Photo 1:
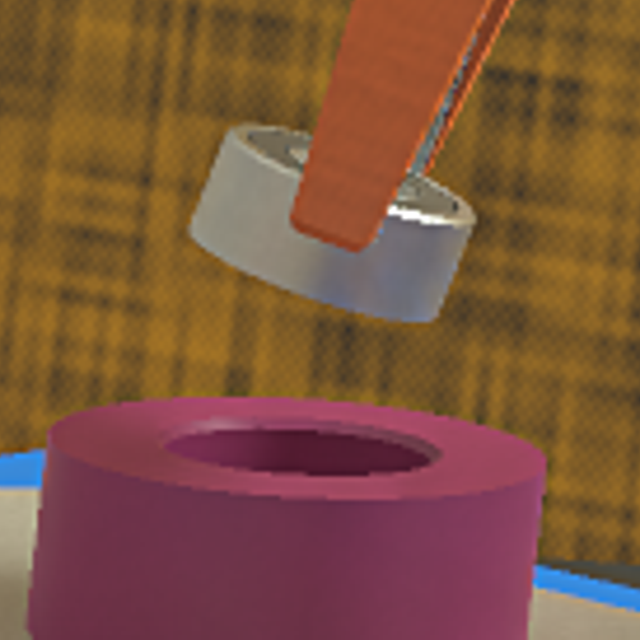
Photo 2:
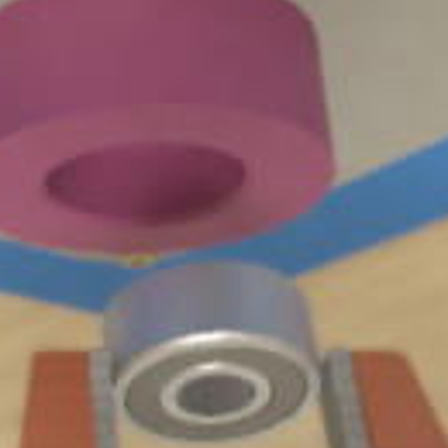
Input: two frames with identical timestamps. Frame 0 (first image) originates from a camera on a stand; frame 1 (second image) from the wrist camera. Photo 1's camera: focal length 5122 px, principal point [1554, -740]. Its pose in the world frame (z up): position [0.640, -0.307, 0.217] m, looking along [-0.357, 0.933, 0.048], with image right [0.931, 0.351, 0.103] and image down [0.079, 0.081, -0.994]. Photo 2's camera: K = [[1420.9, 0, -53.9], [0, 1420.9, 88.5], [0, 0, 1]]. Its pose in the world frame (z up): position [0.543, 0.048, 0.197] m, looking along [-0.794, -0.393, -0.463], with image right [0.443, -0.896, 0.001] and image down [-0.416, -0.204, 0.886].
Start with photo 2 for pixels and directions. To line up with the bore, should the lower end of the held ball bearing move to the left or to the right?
Left
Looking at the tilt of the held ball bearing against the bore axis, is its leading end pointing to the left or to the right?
Left
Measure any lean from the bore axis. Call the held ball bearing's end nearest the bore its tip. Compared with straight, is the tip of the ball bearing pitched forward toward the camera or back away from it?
The tip is pitched back away from the camera.
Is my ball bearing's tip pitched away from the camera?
Yes.
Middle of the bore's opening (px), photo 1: [299, 445]
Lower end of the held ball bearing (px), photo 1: [313, 271]
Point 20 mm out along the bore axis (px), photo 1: [334, 139]
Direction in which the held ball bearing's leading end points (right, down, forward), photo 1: [-0.36, 0.93, -0.07]
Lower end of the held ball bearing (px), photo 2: [204, 321]
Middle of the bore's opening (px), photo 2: [145, 187]
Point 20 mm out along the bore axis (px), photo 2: [161, 419]
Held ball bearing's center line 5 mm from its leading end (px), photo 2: [212, 374]
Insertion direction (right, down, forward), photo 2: [0.00, -0.89, 0.46]
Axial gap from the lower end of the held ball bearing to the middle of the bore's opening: 12.0 mm
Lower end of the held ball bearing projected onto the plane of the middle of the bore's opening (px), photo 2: [192, 187]
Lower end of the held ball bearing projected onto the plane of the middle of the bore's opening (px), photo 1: [292, 458]
